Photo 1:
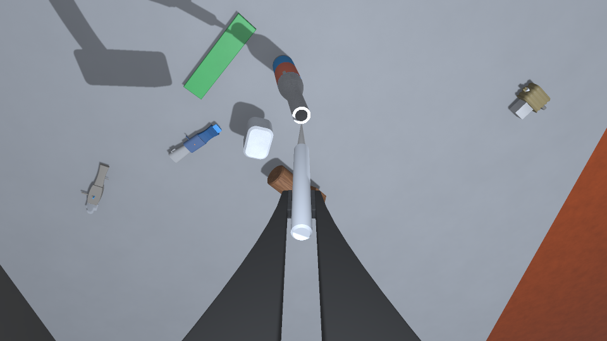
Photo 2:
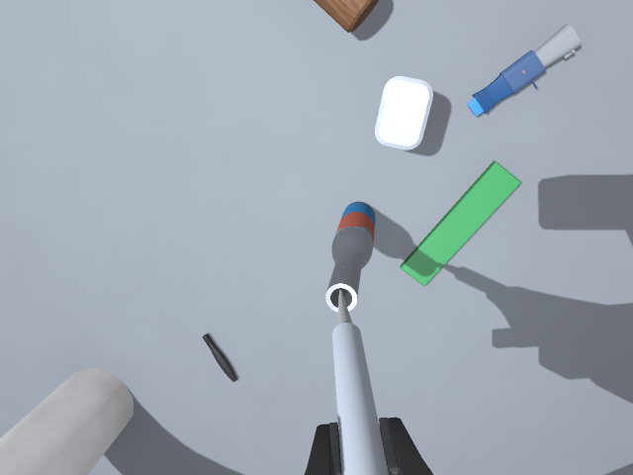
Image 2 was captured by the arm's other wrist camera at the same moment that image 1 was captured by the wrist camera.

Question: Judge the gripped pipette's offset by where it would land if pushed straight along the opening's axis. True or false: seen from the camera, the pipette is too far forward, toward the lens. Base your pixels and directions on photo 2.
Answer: True
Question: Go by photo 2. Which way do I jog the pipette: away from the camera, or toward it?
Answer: away
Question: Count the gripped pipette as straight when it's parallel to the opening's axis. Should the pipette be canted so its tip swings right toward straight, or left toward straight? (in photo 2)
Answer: Right
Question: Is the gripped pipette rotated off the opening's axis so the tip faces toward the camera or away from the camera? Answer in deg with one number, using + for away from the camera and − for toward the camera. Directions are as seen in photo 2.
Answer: 3
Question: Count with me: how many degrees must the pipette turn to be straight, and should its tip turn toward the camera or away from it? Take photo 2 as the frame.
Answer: 3 degrees, toward the camera.
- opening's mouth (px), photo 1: [301, 115]
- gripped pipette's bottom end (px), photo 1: [301, 125]
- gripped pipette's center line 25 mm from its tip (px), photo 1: [301, 141]
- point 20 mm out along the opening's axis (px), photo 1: [305, 127]
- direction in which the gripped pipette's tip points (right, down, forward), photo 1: [0.00, -0.54, 0.84]
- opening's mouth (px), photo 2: [341, 298]
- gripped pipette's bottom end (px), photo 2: [340, 291]
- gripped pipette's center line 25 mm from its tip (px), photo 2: [344, 319]
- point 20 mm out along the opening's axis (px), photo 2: [336, 320]
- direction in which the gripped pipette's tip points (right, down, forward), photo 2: [0.00, -0.27, 0.96]
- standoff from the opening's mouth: 4.9 mm
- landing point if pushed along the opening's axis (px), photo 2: [341, 286]
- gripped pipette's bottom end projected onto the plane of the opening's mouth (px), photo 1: [300, 122]
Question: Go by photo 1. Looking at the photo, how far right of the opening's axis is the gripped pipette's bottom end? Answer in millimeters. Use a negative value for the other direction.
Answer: -2.3
